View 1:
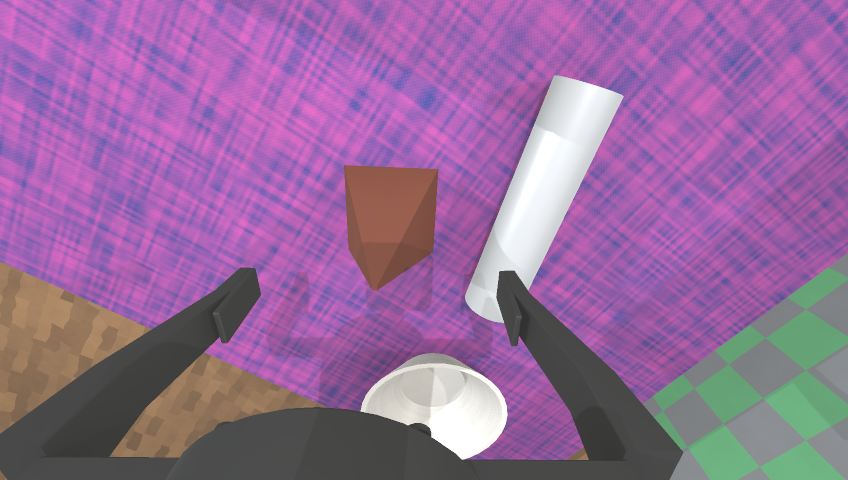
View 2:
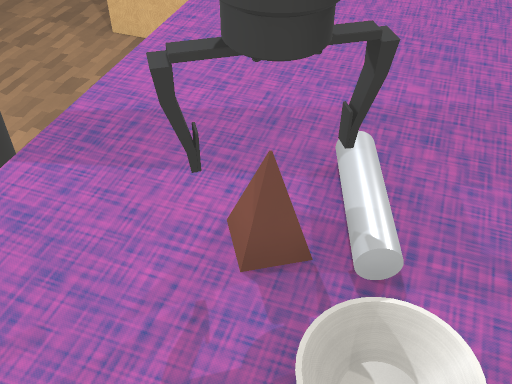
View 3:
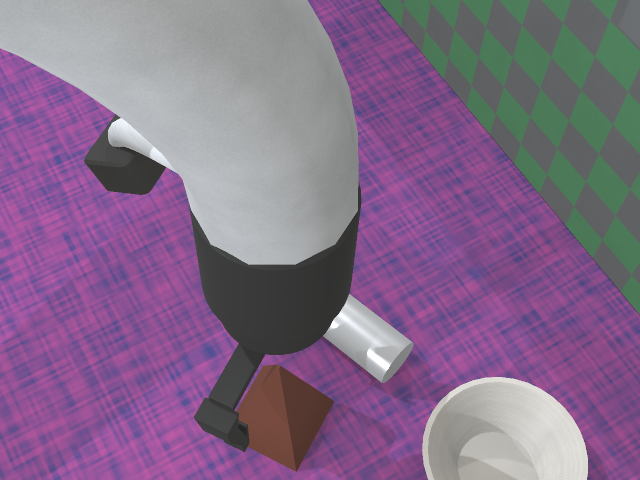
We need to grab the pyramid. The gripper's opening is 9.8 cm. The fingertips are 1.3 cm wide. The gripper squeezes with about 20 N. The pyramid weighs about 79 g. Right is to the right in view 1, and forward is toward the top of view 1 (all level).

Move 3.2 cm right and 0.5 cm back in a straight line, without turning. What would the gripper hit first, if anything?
Nothing
